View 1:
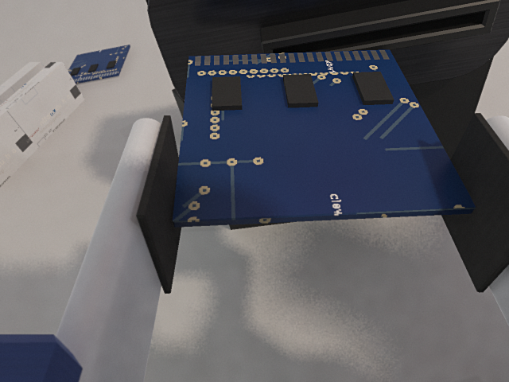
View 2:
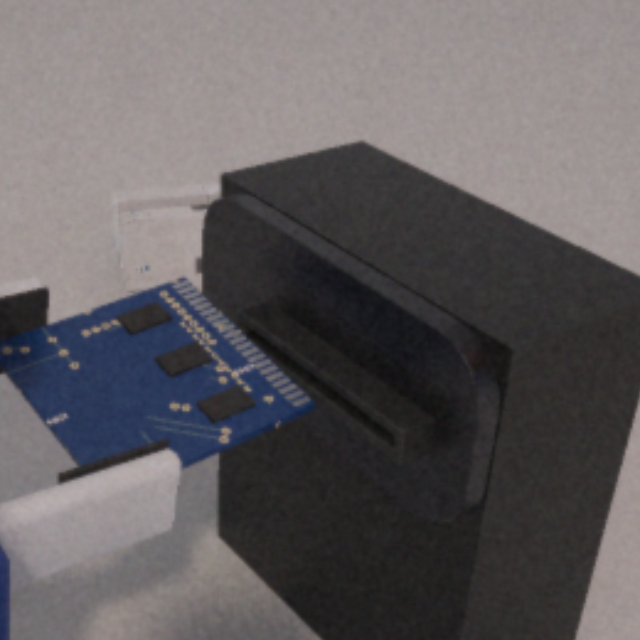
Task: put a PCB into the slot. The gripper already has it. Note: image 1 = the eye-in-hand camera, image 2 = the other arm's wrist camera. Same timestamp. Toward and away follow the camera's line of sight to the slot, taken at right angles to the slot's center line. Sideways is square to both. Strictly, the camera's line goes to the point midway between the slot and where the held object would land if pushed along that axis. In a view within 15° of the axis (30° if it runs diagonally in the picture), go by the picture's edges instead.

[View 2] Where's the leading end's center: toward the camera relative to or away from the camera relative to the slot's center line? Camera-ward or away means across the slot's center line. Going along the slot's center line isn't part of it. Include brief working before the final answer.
View 2: leading end at (246, 339), slot at (312, 382)
View 1: leading end at (289, 55), slot at (375, 38)
Let g be the gap along the axis, d the offset away from view 2's camera, and s the offset downward in view 2
s ≈ -11.8 mm
In view 2 it looks 9.1 mm out along the axis: 0.85 g + 0.53 d + 0.02 s = 9.1
In view 1 it looks -16.5 mm across the axis (right is positive): -0.99 d + 0.16 s = -16.5
Solving: g = 1.8 mm, d = 14.8 mm
So: Away
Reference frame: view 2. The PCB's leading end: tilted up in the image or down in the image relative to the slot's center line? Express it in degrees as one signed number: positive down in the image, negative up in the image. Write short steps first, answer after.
Leading end at (246, 339)
30 mm back along its center line: (111, 393)
If it were straight, that would be at (108, 384)
The difference has a component of 9.2 px down in the image
At about 5.56 px/mm, that's 9.2 / 5.56 = 1.7 mm
Its back end leans asin(1.7 / 30) = 3° that way, so its leading end points up in the image
So: -3
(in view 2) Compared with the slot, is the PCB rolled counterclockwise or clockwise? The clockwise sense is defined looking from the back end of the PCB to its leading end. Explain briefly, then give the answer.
Across its leading end, its midline runs from (185, 280) to (314, 405)
Matched to the slot, that would run from (185, 295) to (316, 389)
So it's rolled about 10° clockwise
So: Clockwise
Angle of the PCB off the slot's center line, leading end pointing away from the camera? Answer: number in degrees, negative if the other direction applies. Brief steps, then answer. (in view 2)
If it were straight, the PCB would be seen about 60° from end-on
It's seen about 61° from end-on
Its back end leans 61 - 60 = 1° away from the camera, so its leading end points toward the camera
So: -1
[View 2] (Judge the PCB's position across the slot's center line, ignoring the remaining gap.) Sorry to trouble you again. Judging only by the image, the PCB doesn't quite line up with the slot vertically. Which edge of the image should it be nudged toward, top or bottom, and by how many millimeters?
Bottom, 11.8 mm
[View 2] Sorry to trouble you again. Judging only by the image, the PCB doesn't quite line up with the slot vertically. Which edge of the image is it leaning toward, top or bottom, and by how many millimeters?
Top, 11.8 mm
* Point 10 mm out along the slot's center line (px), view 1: (388, 61)
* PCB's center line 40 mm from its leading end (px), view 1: (321, 198)
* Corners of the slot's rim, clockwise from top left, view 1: (272, 50), (486, 12), (483, 25), (274, 61)
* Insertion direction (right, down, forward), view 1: [-0.02, -0.75, 0.66]
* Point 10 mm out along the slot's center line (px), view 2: (268, 399)
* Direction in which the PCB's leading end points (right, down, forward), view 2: [0.81, -0.36, 0.47]
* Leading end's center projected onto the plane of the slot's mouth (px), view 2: (254, 336)
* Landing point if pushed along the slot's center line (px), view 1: (288, 51)
